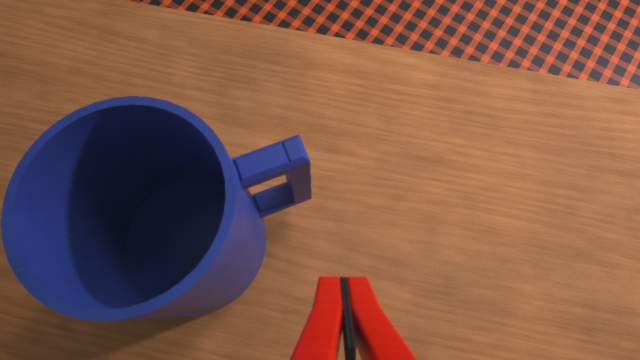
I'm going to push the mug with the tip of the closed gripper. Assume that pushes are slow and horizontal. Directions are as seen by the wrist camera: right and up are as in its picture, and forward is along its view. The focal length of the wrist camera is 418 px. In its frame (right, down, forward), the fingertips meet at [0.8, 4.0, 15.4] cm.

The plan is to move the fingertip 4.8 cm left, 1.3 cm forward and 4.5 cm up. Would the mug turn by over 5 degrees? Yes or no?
Yes

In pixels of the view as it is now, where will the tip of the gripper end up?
[220, 168]
